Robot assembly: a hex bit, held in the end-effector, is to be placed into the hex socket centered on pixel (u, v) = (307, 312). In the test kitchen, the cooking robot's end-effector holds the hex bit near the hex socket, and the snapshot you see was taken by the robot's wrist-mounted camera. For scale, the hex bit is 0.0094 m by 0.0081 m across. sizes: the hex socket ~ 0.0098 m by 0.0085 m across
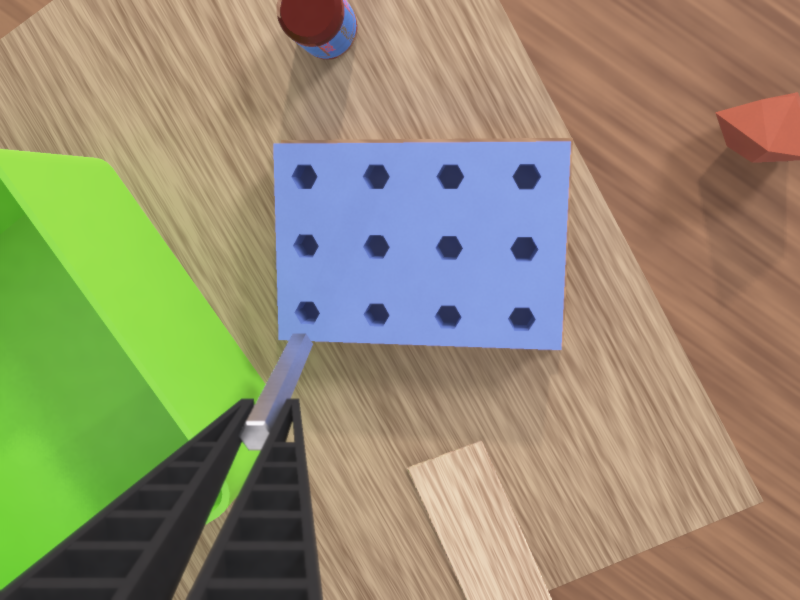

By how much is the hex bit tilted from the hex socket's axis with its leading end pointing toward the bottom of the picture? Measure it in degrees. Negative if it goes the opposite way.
-7
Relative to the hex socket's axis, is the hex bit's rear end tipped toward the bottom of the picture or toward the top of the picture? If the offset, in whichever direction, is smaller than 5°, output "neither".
down
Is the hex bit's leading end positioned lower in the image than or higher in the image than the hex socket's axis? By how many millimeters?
9.1 mm lower
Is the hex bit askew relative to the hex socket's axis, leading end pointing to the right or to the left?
left
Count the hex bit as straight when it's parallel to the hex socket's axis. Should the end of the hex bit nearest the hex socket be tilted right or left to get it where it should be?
right
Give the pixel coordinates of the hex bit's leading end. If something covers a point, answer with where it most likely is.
(300, 343)
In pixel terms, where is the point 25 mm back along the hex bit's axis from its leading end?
(287, 369)
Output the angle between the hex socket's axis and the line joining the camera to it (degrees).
19
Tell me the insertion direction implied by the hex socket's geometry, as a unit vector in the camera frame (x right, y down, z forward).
[0.14, -0.16, 0.98]
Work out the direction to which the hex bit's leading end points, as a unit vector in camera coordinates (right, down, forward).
[0.01, -0.27, 0.96]
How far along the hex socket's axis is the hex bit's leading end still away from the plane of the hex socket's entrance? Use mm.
11.3 mm
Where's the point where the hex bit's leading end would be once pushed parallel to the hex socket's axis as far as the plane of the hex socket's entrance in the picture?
(308, 336)
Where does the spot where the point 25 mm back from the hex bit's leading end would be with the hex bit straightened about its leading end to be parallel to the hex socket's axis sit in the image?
(277, 361)
